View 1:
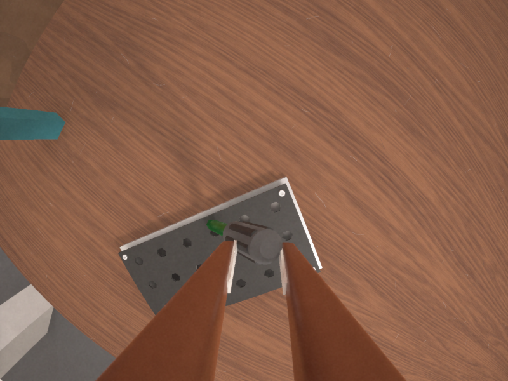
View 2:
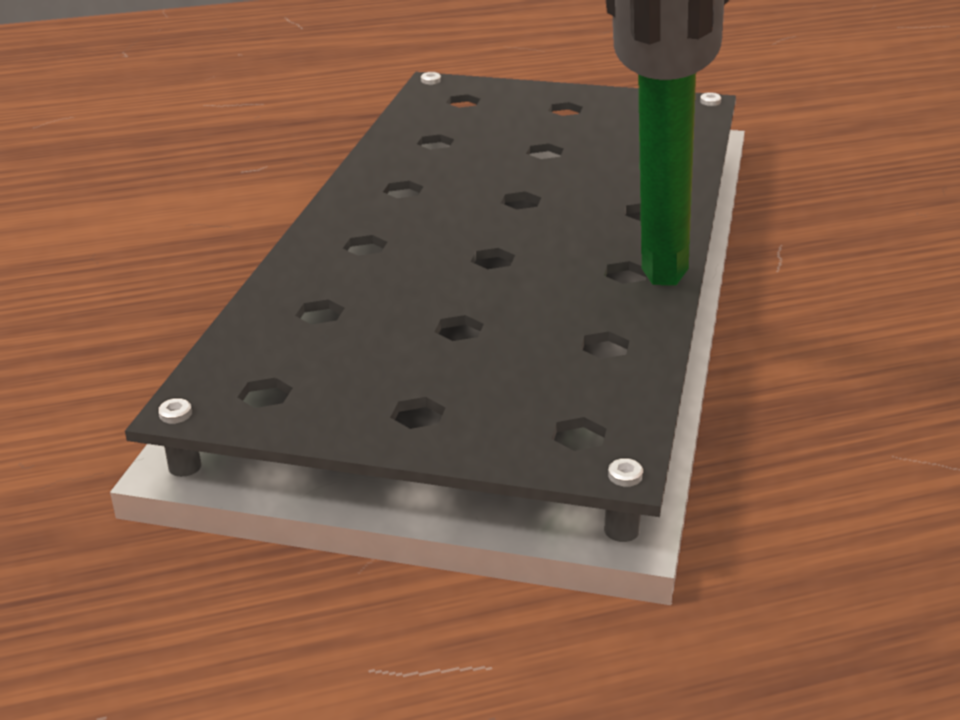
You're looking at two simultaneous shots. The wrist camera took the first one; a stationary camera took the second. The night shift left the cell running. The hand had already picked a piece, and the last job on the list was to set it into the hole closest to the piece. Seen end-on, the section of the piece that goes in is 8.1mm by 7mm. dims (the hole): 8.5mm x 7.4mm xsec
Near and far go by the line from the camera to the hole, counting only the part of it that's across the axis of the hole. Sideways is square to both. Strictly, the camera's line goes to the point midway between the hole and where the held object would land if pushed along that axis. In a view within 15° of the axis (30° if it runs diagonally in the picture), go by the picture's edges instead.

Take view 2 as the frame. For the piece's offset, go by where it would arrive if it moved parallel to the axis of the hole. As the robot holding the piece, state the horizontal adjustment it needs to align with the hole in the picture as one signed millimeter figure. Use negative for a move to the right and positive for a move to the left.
+6.7 mm
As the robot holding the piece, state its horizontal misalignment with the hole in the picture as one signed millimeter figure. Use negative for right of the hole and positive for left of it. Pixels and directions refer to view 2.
-6.7 mm
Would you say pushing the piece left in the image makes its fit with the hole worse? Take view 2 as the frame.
No
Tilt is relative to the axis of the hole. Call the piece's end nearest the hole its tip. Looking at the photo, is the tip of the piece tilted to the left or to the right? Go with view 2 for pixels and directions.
To the right.
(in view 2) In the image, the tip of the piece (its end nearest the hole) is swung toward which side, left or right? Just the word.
right
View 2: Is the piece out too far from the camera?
No
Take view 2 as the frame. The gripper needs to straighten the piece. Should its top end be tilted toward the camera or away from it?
away
